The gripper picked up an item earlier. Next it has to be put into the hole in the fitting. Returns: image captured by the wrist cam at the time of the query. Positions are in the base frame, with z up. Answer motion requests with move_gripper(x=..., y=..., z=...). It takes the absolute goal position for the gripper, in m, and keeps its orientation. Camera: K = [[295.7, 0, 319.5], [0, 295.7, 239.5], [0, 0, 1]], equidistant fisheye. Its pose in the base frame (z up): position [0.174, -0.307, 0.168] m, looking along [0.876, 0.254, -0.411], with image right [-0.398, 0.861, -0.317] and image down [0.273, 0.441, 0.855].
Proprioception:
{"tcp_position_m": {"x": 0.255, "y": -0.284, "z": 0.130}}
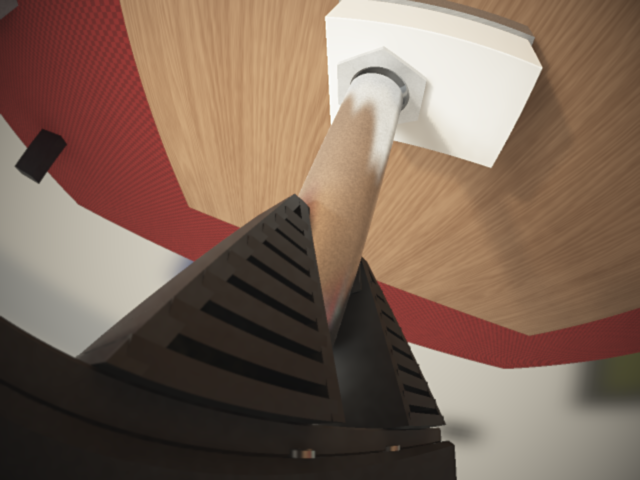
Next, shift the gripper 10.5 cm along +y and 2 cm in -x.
move_gripper(x=0.235, y=-0.179, z=0.130)
